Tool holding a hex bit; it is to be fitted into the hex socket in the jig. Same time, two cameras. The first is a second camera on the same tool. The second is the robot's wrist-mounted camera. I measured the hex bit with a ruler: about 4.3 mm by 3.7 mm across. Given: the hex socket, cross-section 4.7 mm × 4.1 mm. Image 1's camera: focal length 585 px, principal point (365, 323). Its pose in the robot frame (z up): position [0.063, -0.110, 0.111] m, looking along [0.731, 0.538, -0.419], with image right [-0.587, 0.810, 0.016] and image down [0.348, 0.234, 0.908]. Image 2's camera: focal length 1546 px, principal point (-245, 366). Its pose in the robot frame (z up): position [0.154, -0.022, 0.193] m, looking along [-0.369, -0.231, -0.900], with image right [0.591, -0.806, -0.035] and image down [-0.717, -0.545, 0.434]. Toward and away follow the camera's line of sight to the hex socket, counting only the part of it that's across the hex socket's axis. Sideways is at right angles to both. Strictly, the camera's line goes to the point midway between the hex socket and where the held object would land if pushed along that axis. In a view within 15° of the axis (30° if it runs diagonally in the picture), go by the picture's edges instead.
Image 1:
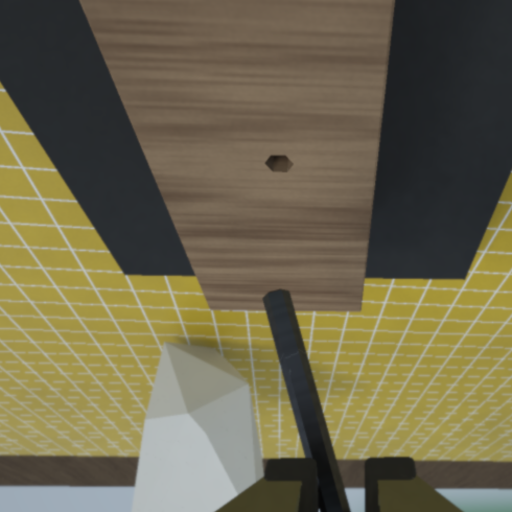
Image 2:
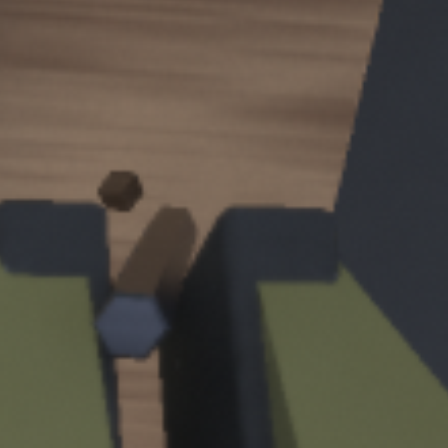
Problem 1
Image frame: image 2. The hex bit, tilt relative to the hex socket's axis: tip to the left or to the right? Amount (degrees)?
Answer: 6 deg right
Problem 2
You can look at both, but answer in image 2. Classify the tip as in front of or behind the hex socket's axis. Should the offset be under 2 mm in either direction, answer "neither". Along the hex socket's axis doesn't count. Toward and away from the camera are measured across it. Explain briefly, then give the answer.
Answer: Image 2: tip at (172, 228), hex socket at (120, 191)
Image 1: tip at (275, 293), hex socket at (279, 163)
Let g be the gap along the axis, d the offset away from image 2's camera, and s the offset to the right in image 2
s ≈ 2.4 mm
In image 2 it looks 4.8 mm out along the axis: 0.38 g + 0.93 d - 0.02 s = 4.8
In image 1 it looks 19.1 mm out along the axis: 0.77 g - 0.47 d + 0.43 s = 19.1
Solving: g = 21.3 mm, d = -3.5 mm
=> in front
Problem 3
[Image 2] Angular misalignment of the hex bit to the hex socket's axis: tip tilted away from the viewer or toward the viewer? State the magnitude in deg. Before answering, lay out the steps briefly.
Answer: Tip at (172, 228)
30 mm back along its center line: (150, 278)
If it were straight, that would be at (265, 385)
The difference has a component of 134.7 px toward the viewer
At about 13.27 px/mm, that's 134.7 / 13.27 = 10.2 mm
Its back end leans asin(10.2 / 30) = 20° that way, so its tip points away from the viewer
=> 20 deg away
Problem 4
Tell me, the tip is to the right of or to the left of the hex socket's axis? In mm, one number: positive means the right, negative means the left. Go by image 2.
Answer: 2.4
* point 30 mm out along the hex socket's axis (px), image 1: (269, 333)
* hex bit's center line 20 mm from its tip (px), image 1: (310, 420)
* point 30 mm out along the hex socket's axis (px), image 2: (186, 314)
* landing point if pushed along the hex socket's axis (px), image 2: (126, 150)
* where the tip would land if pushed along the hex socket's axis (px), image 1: (281, 180)
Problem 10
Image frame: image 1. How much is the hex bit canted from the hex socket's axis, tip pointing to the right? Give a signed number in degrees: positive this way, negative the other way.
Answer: -18
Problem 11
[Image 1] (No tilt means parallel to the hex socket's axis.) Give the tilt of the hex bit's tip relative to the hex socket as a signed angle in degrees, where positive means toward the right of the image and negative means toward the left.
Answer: -18°
